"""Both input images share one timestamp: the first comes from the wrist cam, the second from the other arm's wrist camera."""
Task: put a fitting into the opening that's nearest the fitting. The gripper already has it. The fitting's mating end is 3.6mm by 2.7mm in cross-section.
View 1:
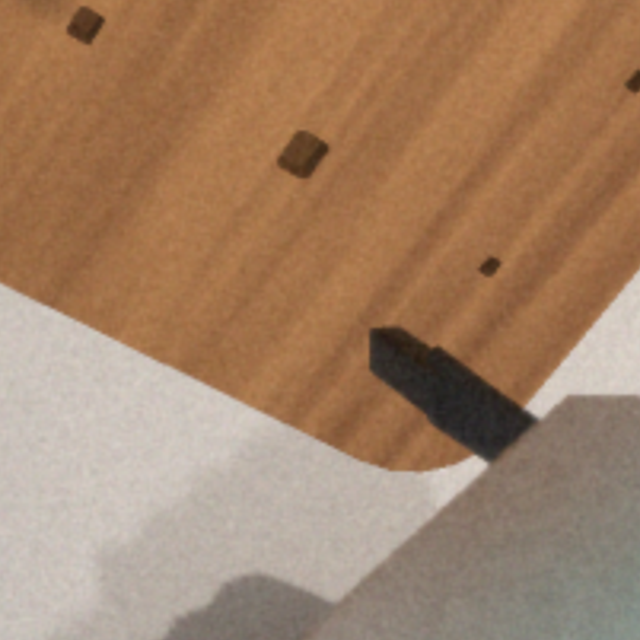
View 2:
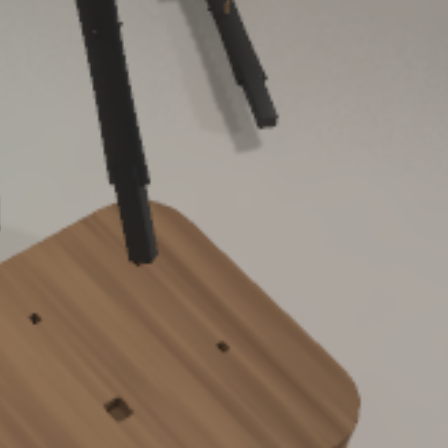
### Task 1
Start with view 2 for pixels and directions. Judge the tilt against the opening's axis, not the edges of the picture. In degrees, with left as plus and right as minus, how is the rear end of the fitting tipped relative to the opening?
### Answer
+13°

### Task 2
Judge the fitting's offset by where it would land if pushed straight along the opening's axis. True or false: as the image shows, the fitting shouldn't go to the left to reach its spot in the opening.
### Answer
False

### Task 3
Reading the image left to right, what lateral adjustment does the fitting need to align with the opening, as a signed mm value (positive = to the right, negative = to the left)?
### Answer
-2.3 mm

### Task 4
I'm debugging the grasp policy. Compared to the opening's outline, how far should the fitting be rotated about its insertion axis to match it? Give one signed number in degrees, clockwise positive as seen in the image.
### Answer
31°

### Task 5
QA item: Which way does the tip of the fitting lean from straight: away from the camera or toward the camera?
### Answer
The tip leans 17° toward the camera.

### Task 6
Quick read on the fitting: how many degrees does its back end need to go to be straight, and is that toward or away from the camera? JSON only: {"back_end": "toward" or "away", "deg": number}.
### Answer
{"back_end": "toward", "deg": 17}

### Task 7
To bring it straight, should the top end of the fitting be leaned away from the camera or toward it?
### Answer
Lean it 17 degrees toward the camera.

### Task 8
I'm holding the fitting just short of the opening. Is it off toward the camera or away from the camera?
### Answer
It's off away from the camera.

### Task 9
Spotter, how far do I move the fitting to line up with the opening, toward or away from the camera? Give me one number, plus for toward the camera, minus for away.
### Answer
+3.0 mm

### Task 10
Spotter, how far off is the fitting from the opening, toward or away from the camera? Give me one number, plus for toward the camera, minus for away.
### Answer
-3.0 mm
